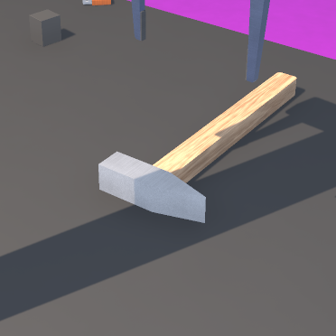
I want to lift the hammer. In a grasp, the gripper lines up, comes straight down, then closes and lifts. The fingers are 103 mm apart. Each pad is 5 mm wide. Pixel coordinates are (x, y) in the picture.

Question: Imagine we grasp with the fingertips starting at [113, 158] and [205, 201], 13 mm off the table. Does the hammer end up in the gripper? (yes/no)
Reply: yes
